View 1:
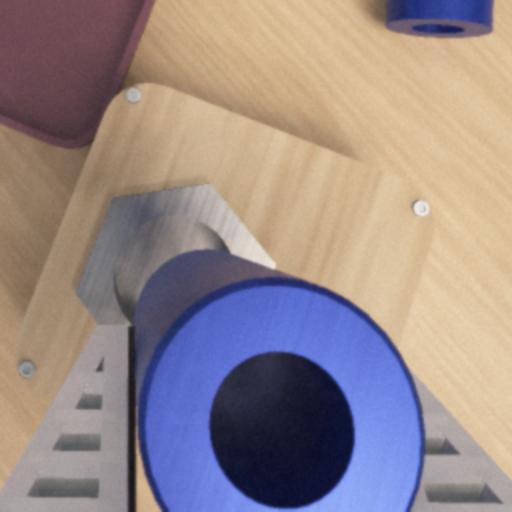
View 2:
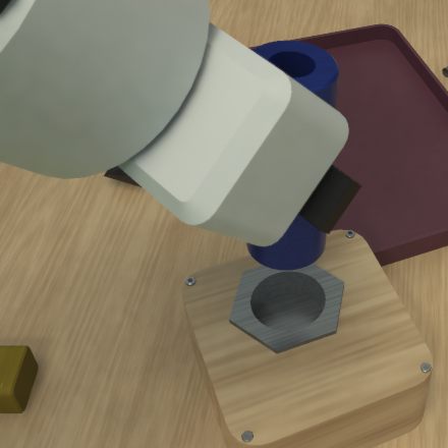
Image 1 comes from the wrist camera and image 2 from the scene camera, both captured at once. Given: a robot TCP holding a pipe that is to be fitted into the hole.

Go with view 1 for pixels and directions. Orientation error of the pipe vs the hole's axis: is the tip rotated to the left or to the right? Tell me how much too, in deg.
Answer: 0.1 degrees left
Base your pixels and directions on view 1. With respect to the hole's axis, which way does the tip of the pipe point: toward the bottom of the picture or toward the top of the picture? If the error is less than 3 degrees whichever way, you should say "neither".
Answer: Down
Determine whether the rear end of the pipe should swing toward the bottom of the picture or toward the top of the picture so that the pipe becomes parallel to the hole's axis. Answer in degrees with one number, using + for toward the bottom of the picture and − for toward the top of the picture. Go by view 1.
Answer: 3.9
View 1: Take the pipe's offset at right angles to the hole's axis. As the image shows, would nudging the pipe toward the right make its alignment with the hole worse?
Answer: Yes
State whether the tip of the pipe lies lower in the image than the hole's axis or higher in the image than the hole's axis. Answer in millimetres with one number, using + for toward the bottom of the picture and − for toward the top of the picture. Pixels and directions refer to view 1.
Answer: 3.0
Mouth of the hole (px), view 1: [175, 279]
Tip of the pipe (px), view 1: [208, 326]
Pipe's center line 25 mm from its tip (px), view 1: [222, 345]
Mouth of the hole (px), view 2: [288, 300]
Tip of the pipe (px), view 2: [286, 241]
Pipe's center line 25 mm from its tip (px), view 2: [287, 193]
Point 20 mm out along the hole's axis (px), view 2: [286, 270]
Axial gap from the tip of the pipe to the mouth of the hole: 43.4 mm
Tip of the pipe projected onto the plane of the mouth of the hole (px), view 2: [289, 309]
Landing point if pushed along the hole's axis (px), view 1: [192, 291]
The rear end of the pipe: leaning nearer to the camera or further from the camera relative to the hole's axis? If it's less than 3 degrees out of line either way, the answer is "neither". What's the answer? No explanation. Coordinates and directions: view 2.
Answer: neither
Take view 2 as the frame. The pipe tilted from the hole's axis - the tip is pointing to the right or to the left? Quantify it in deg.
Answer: 3.0 degrees left
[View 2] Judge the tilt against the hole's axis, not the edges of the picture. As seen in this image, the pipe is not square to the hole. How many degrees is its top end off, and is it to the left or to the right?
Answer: 3.0 degrees, to the right
